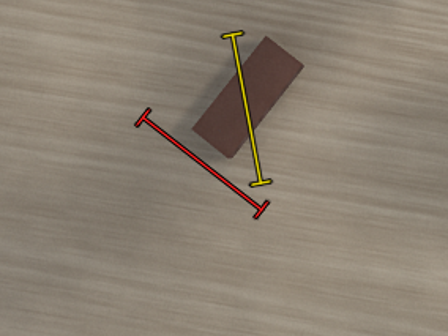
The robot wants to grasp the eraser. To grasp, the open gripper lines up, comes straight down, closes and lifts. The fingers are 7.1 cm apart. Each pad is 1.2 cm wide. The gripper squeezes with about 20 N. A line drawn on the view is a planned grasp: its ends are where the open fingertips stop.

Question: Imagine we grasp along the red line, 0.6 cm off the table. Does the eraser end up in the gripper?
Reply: No
